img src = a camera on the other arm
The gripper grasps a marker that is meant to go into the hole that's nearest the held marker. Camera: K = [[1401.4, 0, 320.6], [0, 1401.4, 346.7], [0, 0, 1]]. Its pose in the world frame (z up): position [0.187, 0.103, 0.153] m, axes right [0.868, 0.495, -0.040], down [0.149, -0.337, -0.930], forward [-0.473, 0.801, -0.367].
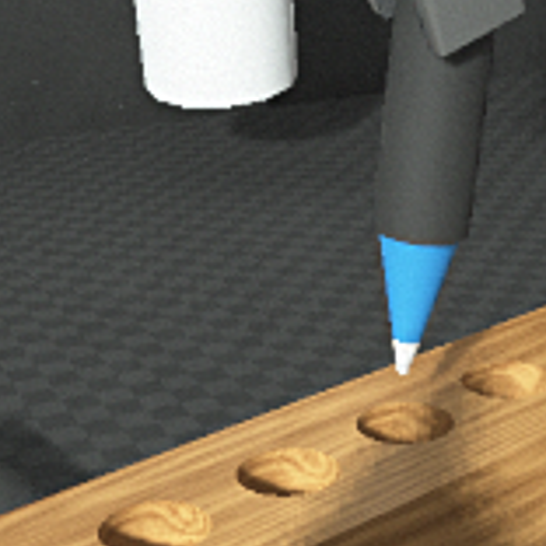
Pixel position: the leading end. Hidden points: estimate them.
[402, 372]
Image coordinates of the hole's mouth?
[405, 422]
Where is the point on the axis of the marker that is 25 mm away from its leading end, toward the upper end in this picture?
[418, 245]
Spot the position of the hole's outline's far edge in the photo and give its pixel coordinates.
[404, 402]
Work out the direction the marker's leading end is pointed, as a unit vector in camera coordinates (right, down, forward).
[-0.08, 0.90, 0.43]
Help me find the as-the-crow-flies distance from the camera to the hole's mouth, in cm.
26.1 cm
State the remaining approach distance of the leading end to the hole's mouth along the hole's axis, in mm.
9.9 mm
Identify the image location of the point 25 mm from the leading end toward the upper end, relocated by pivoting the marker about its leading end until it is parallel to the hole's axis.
[400, 242]
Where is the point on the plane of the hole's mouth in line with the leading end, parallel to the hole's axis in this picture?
[403, 422]
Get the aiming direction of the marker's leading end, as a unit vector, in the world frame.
[-0.14, 0.00, -0.99]
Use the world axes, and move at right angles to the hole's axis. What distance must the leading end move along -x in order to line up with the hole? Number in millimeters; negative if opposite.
-0.3
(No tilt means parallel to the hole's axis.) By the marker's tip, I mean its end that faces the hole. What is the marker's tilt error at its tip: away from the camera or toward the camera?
The tip is off by 3.7° away from the camera.
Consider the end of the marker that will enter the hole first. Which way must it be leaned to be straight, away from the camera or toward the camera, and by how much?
Toward the camera, 3.7°
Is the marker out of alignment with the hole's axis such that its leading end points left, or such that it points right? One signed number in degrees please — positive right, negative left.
-7.2
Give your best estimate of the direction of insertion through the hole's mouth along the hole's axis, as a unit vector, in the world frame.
[0.00, 0.00, -1.00]
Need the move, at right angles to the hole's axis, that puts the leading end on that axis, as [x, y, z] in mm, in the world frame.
[0.3, 0.0, 0.0]
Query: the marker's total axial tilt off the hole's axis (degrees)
8.1
